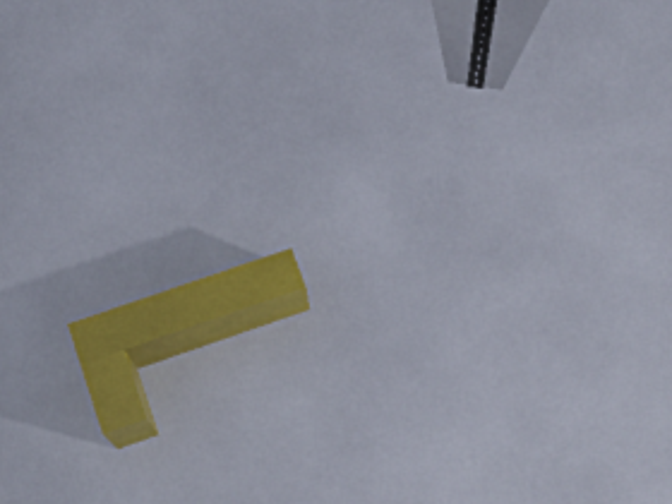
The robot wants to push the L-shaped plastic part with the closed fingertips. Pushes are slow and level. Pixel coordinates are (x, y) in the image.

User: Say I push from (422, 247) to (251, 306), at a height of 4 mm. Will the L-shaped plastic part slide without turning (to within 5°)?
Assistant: Yes
